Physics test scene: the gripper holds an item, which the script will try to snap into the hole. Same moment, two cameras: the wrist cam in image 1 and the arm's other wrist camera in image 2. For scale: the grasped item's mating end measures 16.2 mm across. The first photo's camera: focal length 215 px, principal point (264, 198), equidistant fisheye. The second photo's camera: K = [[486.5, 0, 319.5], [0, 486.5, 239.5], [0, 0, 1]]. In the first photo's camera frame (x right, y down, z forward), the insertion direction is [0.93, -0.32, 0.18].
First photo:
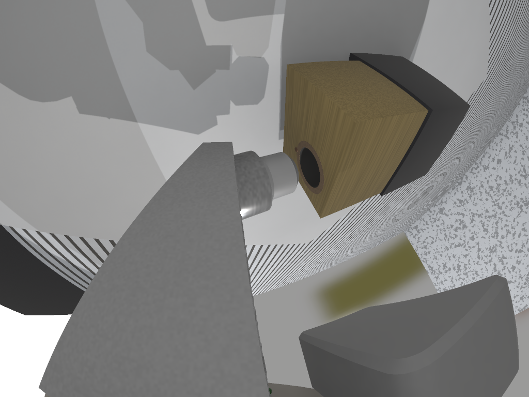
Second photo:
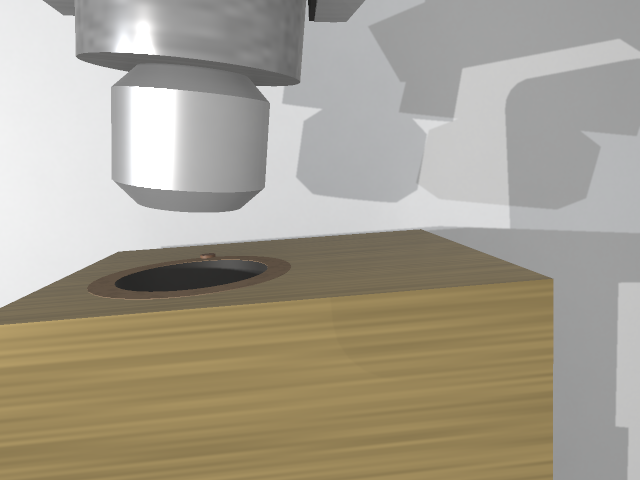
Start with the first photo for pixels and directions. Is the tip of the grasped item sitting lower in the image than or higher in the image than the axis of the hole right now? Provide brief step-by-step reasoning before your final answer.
Tip at (290, 171), hole at (309, 167)
Gap along the axis ≈ 7.8 mm
Pushed straight in, it lands at (308, 165)
Its miss has a component of 2.2 px toward the top of the picture
Scale that way ≈ 2.54 px/mm
Offset = 2.2 / 2.54 = 0.9 mm
=> Higher
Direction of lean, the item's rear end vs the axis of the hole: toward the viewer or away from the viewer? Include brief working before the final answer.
If it were straight, the item would be seen about 71° from end-on
It's seen about 61° from end-on
Its rear end leans 71 - 61 = 10° toward the viewer, so its tip points away from the viewer
=> Toward
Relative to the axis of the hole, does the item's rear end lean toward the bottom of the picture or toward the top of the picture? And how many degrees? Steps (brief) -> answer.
Tip at (290, 171)
20 mm back along its center line: (242, 185)
If it were straight, that would be at (240, 187)
The difference has a component of 0.8 px toward the top of the picture
At about 2.8 px/mm, that's 0.8 / 2.8 = 0.3 mm
Its rear end leans asin(0.3 / 20) = 1° that way, so its tip points toward the bottom of the picture
=> 1° up
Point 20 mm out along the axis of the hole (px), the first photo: (261, 182)
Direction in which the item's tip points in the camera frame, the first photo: [0.89, -0.30, 0.34]
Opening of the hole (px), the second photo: (194, 273)
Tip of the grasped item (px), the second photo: (190, 203)
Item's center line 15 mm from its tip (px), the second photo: (194, 62)
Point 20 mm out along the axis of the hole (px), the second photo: (175, 89)
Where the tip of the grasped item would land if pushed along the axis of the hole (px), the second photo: (197, 272)
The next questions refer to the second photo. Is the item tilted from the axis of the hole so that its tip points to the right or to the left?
Left
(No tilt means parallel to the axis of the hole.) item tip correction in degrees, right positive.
7
